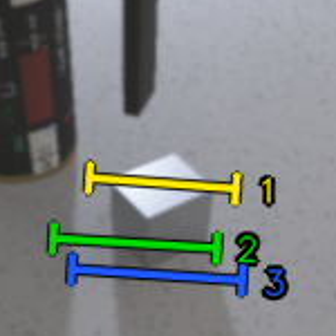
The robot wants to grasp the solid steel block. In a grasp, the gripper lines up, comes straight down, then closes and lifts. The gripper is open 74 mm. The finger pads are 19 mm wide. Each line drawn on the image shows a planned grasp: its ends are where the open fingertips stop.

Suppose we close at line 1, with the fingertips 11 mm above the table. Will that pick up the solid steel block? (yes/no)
no
